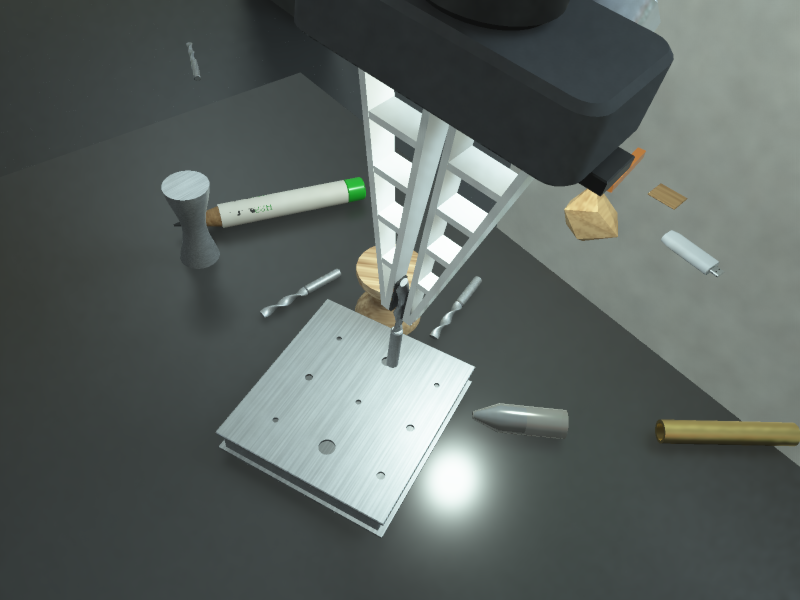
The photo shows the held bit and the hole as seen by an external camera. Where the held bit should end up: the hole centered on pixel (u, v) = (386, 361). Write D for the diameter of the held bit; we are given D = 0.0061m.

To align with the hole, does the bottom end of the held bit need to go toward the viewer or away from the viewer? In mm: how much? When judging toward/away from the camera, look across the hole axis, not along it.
28.1 mm away
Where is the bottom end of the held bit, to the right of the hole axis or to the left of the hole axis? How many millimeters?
3.0 mm right
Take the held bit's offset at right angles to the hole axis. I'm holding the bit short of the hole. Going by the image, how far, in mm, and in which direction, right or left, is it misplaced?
3.0 mm, right
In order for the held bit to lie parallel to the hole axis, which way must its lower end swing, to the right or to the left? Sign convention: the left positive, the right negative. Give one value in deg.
-2
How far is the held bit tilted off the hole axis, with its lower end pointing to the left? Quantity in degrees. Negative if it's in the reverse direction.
2
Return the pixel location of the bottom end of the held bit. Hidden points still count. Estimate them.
[392, 363]
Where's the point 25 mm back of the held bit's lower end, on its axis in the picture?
[396, 333]
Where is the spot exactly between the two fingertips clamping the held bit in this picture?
[400, 310]
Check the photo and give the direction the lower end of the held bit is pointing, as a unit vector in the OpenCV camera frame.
[-0.09, 0.67, 0.74]
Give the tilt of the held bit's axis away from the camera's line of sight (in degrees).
37
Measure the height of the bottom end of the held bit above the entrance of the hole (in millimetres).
36.2
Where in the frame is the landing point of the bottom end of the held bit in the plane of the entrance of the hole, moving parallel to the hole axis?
[388, 402]
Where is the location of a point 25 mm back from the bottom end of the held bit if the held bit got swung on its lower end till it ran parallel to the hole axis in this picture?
[395, 333]
